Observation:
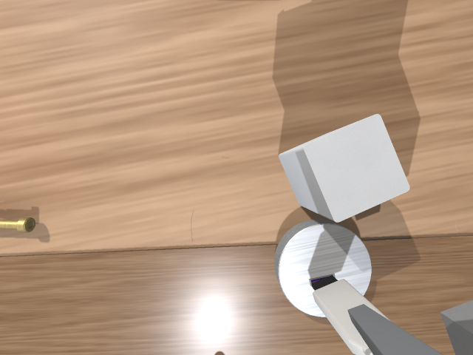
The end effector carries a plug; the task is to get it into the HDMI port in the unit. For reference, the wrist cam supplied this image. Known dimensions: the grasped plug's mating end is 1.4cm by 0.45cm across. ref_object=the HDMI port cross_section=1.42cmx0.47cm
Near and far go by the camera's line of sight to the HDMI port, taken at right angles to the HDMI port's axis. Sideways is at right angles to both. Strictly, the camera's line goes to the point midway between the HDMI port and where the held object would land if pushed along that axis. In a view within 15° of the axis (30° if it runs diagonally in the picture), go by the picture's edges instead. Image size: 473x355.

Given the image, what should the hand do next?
Tilt the plug's tail end 6° towards the camera, pivoting on its tip. Roll it 9° clockwise, as seen from its tail end. Move the plug 1.0 mm away from the camera. Then push it straight in.
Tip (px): (322, 282)
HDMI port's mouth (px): (322, 281)
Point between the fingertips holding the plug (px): (362, 327)
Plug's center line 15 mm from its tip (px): (335, 296)
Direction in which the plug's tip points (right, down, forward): [-0.12, -0.09, 0.99]
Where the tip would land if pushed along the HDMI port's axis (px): (321, 280)
